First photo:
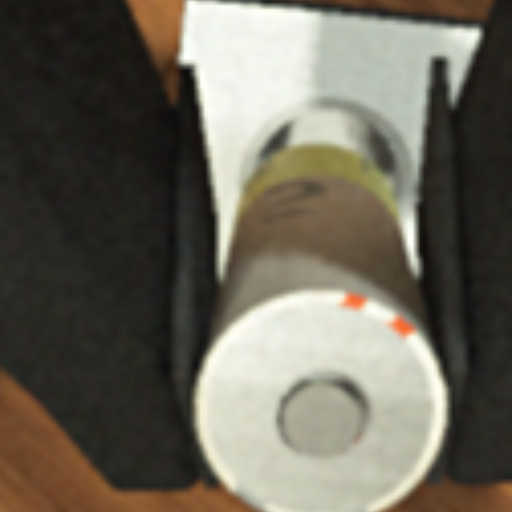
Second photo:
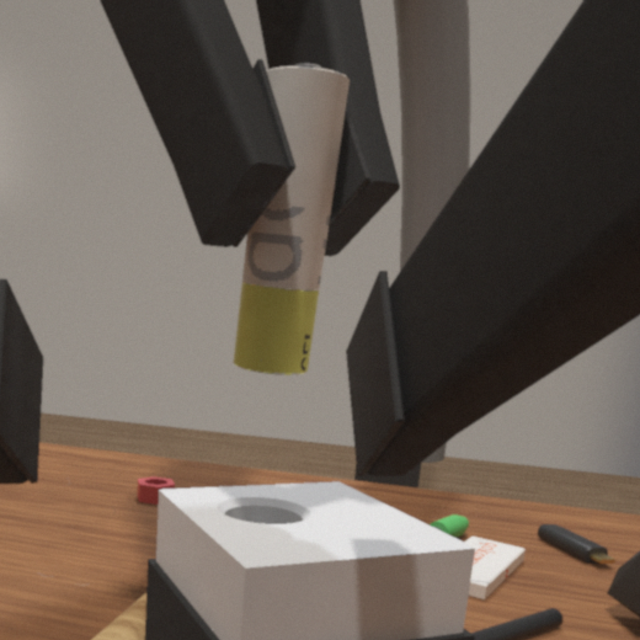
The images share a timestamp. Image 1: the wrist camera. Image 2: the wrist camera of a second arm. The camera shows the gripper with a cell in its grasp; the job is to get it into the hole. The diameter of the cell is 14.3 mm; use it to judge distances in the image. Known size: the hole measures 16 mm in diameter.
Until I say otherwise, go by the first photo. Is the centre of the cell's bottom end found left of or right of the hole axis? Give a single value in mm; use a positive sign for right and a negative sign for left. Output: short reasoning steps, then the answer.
Tip at (316, 220), hole at (327, 185)
Gap along the axis ≈ 28.5 mm
Pushed straight in, it lands at (315, 187)
Its miss has a component of 12.0 px left
Scale that way ≈ 9.46 px/mm
Offset = 12.0 / 9.46 = 1.3 mm
=> -1.3
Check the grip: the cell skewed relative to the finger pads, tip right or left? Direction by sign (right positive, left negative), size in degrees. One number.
0
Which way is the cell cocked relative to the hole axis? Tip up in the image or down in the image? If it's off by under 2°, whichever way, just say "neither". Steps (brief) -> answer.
Tip at (316, 220)
50 mm back along its center line: (321, 413)
If it were straight, that would be at (321, 331)
The difference has a component of 83.0 px down in the image
At about 17.18 px/mm, that's 83.0 / 17.18 = 4.8 mm
Its tail end leans asin(4.8 / 50) = 6° that way, so its tip points up in the image
=> Up
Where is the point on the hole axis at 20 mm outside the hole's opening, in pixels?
(330, 206)
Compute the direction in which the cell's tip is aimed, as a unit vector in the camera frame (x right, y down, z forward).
[-0.01, -0.38, 0.93]
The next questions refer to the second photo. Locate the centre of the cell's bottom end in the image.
(270, 367)
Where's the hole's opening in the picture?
(264, 509)
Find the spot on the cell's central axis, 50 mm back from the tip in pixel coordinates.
(307, 75)
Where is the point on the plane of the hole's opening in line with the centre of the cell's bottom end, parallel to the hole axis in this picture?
(259, 510)
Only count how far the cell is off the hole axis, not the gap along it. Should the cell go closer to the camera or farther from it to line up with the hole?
Farther
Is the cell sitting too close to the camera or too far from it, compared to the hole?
Too close
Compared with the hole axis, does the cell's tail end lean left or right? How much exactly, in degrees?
Right, 3°
